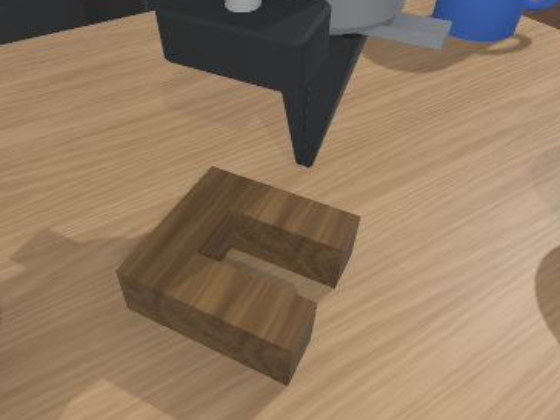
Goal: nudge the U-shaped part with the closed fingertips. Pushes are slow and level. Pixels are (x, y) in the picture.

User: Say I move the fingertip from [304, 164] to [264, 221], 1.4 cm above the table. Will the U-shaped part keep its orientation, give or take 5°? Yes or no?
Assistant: Yes
